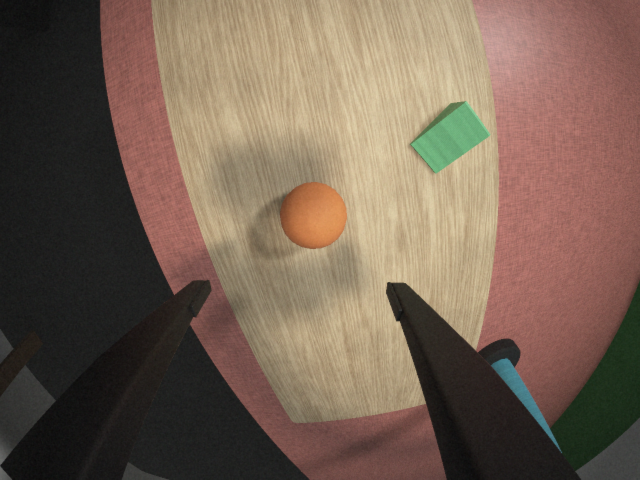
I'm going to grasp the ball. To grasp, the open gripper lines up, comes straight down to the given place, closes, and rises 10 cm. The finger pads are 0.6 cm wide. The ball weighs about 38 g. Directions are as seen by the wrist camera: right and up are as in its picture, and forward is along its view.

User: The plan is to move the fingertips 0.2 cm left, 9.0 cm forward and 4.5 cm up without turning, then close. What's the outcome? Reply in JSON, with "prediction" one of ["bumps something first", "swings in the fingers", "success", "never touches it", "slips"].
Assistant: {"prediction": "success"}

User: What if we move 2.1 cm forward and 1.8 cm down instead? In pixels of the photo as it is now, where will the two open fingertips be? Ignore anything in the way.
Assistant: [227, 310] and [375, 313]

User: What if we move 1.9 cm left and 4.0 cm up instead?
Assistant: [176, 202] and [344, 198]

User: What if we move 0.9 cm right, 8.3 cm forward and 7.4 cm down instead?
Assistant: [268, 356] and [368, 357]

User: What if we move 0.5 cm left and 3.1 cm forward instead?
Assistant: [224, 275] and [365, 277]

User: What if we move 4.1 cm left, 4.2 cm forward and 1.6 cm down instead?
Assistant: [180, 295] and [301, 301]

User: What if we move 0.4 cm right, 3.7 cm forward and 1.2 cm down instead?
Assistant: [241, 294] and [376, 295]

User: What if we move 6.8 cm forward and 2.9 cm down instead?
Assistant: [249, 309] and [361, 310]

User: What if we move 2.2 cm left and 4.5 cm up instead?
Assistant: [172, 192] and [338, 187]
